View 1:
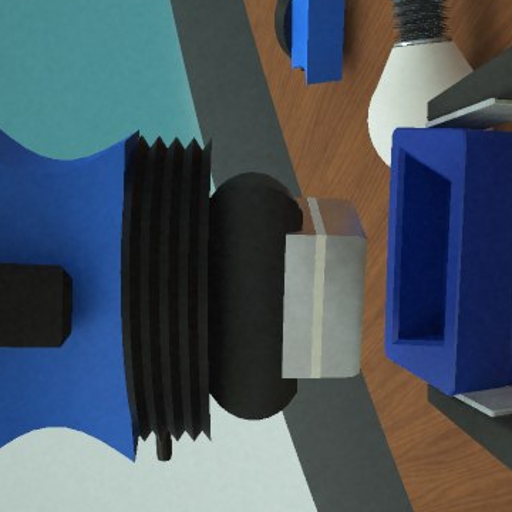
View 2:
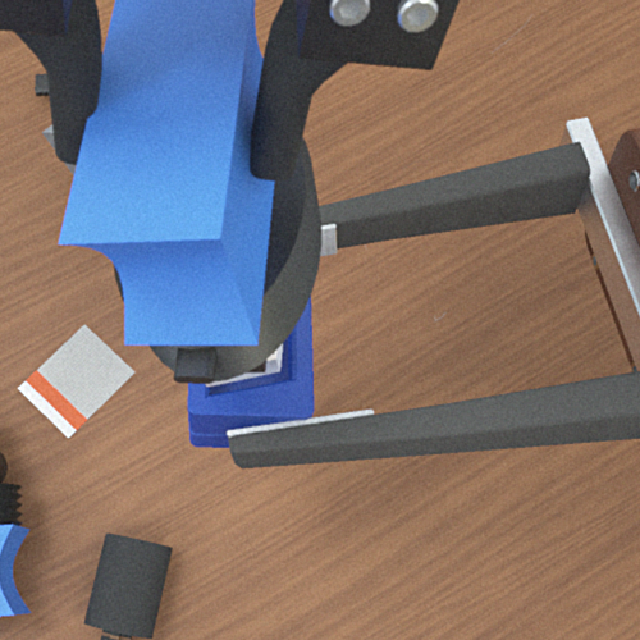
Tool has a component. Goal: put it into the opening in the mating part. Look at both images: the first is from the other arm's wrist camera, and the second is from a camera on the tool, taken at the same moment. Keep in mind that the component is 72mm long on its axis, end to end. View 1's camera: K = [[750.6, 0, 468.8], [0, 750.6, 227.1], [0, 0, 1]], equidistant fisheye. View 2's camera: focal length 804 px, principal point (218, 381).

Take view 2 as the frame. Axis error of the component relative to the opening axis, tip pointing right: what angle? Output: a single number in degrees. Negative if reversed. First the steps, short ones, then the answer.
Tip at (251, 321)
50 mm back along its center line: (200, 176)
If it were straight, that would be at (264, 176)
The difference has a component of 64.2 px left
At about 5.82 px/mm, that's 64.2 / 5.82 = 11.0 mm
Its back end leans asin(11.0 / 50) = 13° that way, so its tip points right
So: 13

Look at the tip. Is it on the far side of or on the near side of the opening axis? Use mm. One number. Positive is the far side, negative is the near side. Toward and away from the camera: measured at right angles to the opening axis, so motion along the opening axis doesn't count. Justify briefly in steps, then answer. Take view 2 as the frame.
View 2: tip at (251, 321), opening at (251, 321)
View 1: tip at (355, 295), opening at (419, 255)
Let g be the gap along the axis, d the offset away from view 2's camera, and s the offset to the right in view 2
s ≈ -0.1 mm
In view 2 it looks 0.0 mm out along the axis: 0.49 g + 0.87 d = 0.0
In view 1 it looks 12.6 mm out along the axis: 0.88 g - 0.12 d - 0.46 s = 12.6
Solving: g = 13.2 mm, d = -7.5 mm
So: -7.5

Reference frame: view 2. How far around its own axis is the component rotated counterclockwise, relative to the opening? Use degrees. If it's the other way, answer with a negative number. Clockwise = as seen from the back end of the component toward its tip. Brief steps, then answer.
Across its tip, its midline runs from (218, 321) to (284, 320)
Matched to the opening, that would run from (218, 323) to (284, 318)
So it's rolled about 5° clockwise
So: -5
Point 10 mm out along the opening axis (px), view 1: (373, 257)
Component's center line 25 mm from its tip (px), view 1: (224, 294)
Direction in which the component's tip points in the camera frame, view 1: [0.94, 0.02, 0.34]
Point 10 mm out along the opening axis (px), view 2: (253, 300)
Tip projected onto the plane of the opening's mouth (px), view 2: (248, 347)
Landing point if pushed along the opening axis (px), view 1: (416, 291)

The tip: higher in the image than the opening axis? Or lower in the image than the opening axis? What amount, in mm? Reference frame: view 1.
7.2 mm lower
